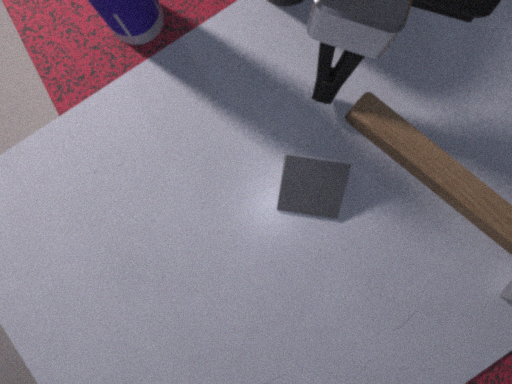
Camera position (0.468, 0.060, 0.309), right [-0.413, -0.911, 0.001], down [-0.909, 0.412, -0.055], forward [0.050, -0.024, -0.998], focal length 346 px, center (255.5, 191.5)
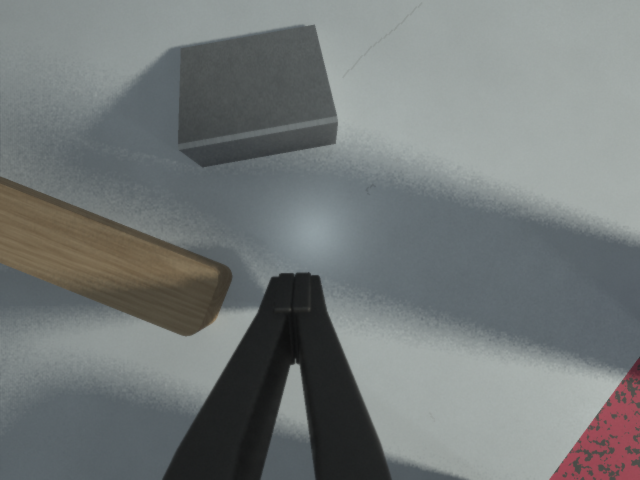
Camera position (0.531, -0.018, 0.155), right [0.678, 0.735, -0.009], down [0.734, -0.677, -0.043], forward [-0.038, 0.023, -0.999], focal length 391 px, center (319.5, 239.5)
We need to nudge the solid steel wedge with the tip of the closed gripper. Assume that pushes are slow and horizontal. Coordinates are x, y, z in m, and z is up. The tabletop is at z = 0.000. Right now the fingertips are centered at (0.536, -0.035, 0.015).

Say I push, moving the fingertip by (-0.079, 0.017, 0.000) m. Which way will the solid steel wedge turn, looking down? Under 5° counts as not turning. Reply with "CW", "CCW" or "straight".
CW
